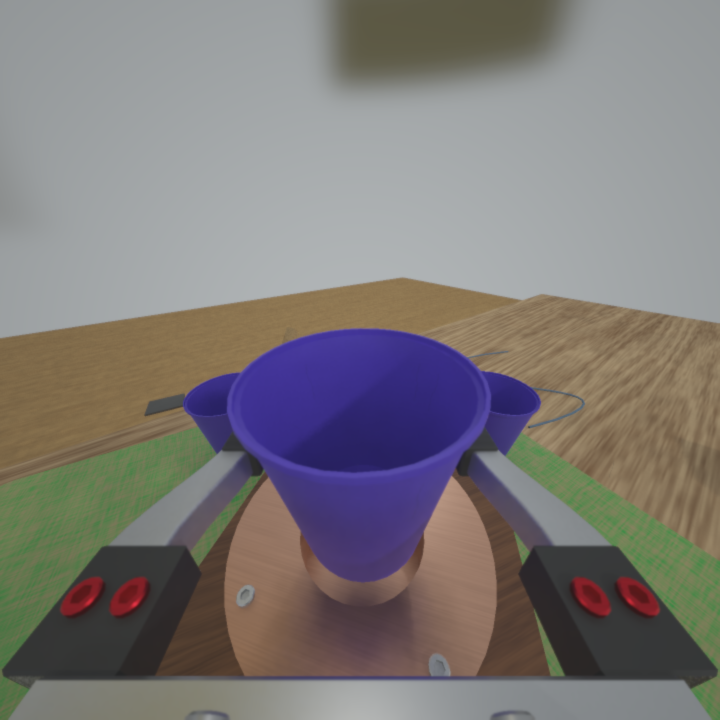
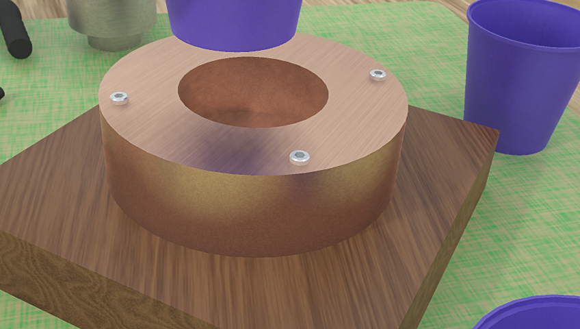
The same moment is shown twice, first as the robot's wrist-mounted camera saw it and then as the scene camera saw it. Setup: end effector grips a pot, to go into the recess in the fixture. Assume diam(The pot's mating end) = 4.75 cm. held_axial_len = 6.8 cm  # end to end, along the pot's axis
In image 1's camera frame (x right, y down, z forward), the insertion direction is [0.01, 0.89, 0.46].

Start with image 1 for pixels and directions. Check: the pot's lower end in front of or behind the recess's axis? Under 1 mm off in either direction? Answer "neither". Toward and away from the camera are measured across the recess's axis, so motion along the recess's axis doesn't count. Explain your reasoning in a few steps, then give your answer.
Image 1: leading end at (363, 511), recess at (362, 526)
Image 2: leading end at (233, 26), recess at (253, 89)
Let g be the gap along the axis, d the offset away from image 1's camera, and s the offset to the right in image 1
s ≈ 0.6 mm
In image 1 it looks 5.0 mm out along the axis: 0.49 g + 0.87 d = 5.0
In image 2 it looks 23.2 mm out along the axis: 0.88 g - 0.11 d - 0.45 s = 23.2
Solving: g = 25.6 mm, d = -8.7 mm
Final answer: In front
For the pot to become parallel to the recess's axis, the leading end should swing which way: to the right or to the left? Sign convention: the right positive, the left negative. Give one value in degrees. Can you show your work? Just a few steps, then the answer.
Leading end at (363, 511)
50 mm back along its center line: (360, 420)
If it were straight, that would be at (362, 419)
The difference has a component of 2.6 px to the left
At about 3.06 px/mm, that's 2.6 / 3.06 = 0.8 mm
Its rear end leans asin(0.8 / 50) = 1° that way, so its leading end points to the right
Final answer: -1
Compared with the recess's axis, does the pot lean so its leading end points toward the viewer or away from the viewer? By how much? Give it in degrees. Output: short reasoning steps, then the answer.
If it were straight, the pot would be seen about 31° from end-on
It's seen about 31° from end-on
Its rear end leans 31 - 31 = 0°
Final answer: 0°
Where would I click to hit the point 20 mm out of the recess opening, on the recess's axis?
(361, 500)
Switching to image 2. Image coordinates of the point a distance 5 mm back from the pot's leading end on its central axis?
(233, 14)
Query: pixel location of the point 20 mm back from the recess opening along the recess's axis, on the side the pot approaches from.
(255, 42)
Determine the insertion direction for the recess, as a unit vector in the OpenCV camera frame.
[-0.06, 0.83, 0.56]
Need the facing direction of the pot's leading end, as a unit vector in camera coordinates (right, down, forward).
[-0.05, 0.84, 0.54]
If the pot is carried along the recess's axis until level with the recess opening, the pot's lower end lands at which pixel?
(232, 86)
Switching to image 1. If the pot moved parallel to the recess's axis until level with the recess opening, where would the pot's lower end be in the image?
(363, 545)
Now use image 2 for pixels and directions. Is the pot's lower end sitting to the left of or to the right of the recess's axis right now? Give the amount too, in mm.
8.4 mm left
